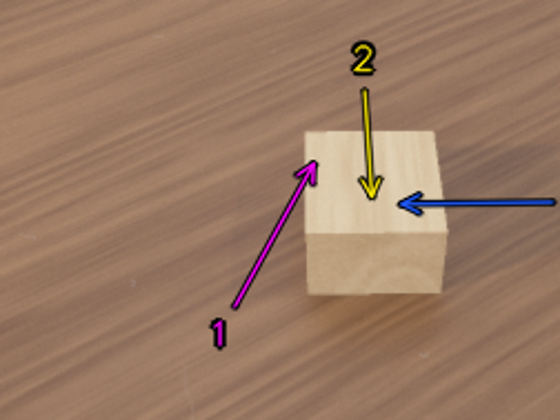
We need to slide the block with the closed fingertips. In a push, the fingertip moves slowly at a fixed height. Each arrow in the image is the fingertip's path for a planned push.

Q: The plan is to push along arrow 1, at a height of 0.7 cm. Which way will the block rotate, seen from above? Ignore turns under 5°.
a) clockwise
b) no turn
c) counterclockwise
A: a
